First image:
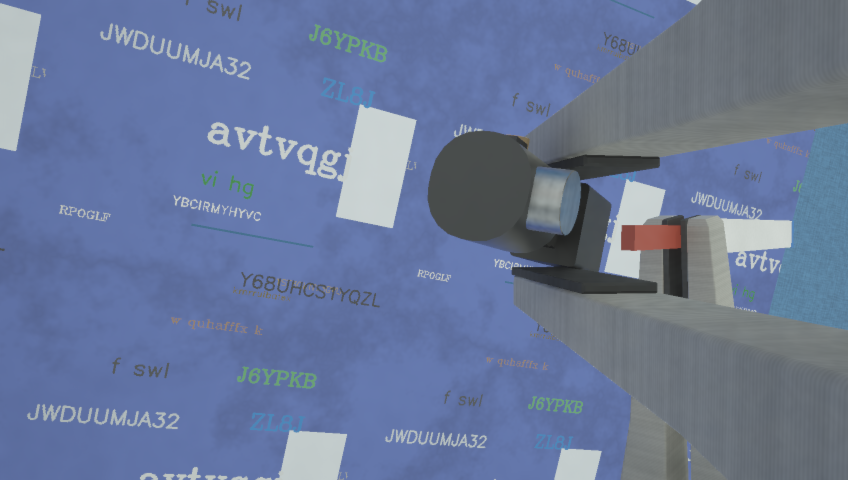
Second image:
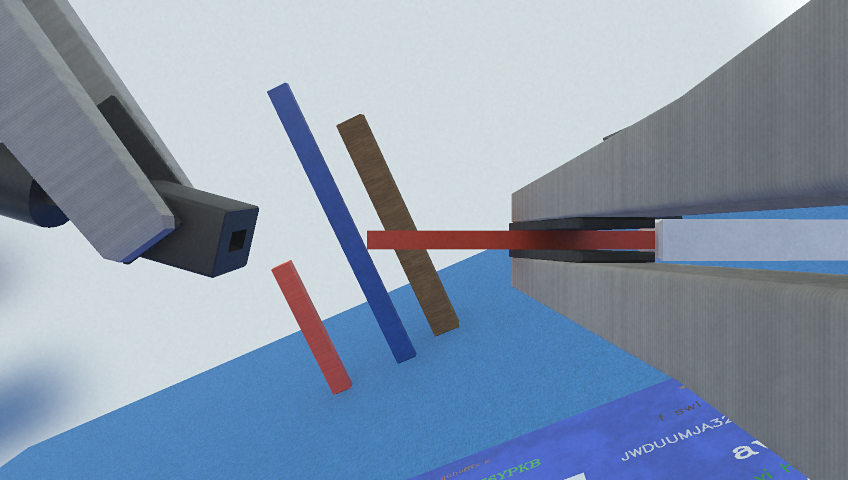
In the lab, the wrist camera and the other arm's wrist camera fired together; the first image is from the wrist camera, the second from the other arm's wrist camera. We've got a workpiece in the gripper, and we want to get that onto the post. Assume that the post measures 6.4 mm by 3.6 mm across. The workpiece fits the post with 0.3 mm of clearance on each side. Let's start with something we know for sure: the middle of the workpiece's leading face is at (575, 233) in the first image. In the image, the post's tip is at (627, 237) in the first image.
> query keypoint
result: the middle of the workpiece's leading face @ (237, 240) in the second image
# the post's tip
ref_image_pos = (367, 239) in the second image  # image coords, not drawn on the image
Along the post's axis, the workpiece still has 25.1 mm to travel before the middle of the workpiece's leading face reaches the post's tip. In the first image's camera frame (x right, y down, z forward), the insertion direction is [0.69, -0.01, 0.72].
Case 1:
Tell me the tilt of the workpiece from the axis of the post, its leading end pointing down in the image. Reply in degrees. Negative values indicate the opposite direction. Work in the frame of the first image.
7

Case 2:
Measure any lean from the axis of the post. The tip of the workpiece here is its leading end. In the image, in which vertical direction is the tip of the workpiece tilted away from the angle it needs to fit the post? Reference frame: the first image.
Down

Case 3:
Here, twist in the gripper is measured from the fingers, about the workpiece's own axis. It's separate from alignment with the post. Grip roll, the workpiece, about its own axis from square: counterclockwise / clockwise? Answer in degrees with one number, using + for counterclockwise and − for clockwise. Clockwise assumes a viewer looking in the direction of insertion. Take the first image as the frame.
-8

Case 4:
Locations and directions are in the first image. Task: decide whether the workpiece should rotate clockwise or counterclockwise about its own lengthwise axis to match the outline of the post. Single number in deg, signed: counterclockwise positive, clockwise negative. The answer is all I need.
7

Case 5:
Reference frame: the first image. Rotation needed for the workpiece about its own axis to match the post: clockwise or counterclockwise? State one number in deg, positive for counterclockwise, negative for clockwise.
7

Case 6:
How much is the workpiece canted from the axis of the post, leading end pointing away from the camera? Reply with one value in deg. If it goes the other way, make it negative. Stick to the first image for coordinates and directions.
16

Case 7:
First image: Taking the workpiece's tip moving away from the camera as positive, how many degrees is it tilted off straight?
16°

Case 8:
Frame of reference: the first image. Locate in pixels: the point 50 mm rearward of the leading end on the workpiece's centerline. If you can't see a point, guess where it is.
(491, 192)

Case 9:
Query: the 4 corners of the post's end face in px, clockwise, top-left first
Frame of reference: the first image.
(621, 224), (635, 225), (634, 250), (620, 250)

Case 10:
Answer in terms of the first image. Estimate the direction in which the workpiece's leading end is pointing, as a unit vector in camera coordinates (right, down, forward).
[0.47, 0.11, 0.88]

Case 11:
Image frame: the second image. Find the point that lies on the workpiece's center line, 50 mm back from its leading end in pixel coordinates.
(4, 174)

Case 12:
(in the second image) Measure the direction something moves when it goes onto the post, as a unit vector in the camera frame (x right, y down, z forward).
[1.00, 0.00, 0.05]

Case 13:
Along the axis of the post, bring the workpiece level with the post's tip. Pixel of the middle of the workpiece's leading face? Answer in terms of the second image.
(367, 240)

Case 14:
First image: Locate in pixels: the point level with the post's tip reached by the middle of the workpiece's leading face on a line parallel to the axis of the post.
(627, 233)

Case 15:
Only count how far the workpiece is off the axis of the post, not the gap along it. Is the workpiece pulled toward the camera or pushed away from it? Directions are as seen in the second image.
pushed
